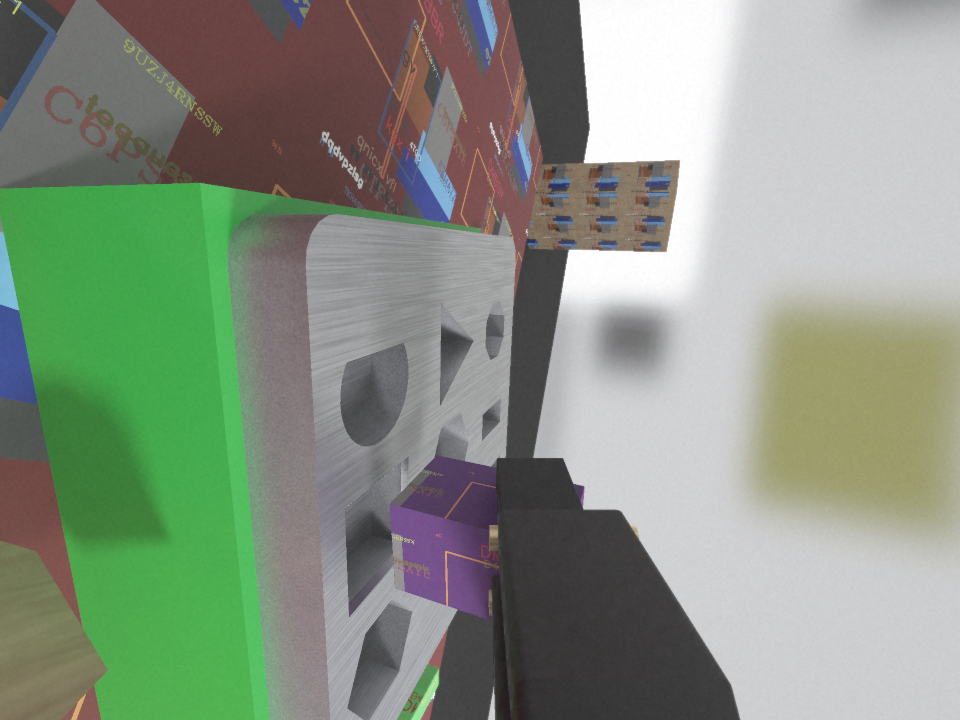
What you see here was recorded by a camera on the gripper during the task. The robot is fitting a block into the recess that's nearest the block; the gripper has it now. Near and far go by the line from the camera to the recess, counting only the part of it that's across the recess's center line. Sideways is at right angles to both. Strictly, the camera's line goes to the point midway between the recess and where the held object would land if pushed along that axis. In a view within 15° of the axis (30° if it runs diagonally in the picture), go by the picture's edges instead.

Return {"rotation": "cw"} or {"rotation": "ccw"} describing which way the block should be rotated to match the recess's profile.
{"rotation": "cw"}

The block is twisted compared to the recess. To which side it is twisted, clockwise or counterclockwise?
Counterclockwise

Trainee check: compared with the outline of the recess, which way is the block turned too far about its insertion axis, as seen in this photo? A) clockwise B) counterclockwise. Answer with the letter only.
B

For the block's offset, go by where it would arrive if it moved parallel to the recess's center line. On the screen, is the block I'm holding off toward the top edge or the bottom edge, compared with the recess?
top

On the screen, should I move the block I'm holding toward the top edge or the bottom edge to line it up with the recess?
bottom
